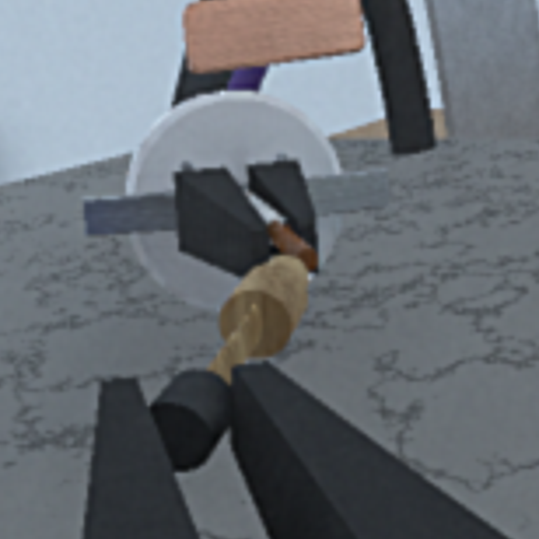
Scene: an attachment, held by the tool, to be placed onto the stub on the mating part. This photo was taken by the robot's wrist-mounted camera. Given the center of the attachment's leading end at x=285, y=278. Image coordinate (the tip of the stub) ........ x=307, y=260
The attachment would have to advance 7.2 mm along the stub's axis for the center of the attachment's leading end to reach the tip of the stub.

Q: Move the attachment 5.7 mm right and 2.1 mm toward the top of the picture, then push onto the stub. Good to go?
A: Not yet. Tilt the attachment's back end 22 deg right and 9 deg toward the top of the picture, pivoting on its leading end. Then make that move, and slide it straight on.

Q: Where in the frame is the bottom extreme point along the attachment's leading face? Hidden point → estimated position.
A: x=285, y=300

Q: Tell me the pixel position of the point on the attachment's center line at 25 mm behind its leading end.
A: x=252, y=327

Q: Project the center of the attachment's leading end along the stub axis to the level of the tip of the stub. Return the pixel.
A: x=280, y=271

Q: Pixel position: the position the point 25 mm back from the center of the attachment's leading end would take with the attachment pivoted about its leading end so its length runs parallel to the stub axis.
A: x=309, y=306
